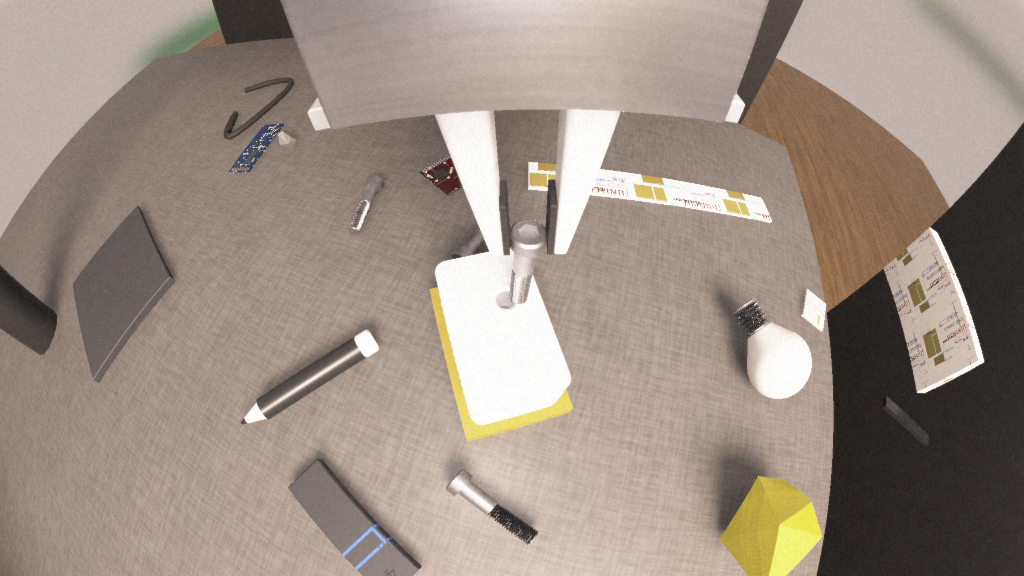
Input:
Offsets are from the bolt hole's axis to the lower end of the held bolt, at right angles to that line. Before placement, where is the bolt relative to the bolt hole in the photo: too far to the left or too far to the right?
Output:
It's too far to the right.

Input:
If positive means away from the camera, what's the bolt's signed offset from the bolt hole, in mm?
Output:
+1 mm

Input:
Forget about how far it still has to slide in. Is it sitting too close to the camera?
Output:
No

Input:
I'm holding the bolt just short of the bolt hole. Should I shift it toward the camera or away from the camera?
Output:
I should shift it toward the camera.
